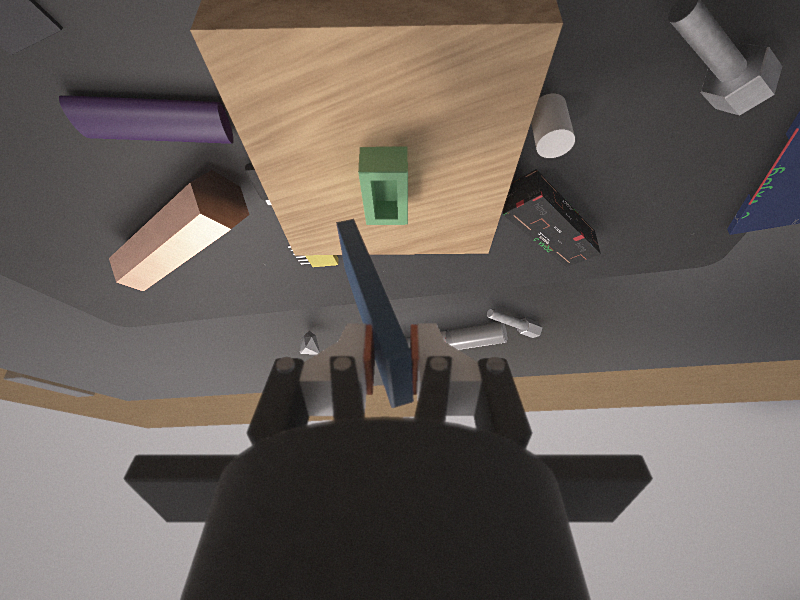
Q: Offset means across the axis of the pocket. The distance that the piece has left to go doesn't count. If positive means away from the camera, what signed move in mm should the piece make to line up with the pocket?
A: +9.2 mm
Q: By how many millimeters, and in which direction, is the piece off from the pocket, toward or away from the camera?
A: 9.2 mm toward the camera
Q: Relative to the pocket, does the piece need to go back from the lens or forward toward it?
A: Back from the lens, 9.2 mm.
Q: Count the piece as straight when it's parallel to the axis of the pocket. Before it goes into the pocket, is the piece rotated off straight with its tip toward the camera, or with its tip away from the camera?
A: It's rotated with its tip away from the camera.
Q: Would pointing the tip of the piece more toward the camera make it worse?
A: No
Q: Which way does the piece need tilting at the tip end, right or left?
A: Right
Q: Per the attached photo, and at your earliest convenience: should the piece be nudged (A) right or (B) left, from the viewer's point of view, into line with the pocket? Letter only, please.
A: A
